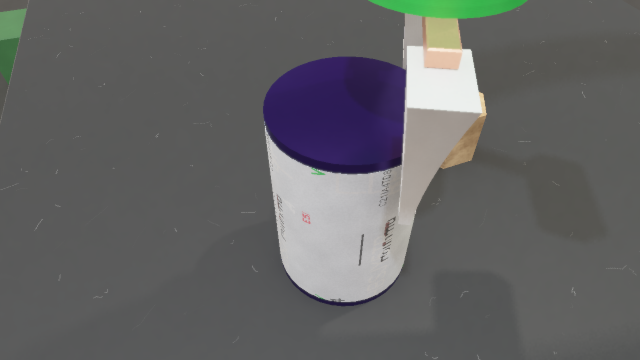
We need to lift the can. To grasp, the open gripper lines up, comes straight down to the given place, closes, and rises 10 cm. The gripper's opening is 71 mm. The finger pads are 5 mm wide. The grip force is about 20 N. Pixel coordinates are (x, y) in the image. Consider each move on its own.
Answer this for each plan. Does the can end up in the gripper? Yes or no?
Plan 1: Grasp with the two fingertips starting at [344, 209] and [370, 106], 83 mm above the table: No
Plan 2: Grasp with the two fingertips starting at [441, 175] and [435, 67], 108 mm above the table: No
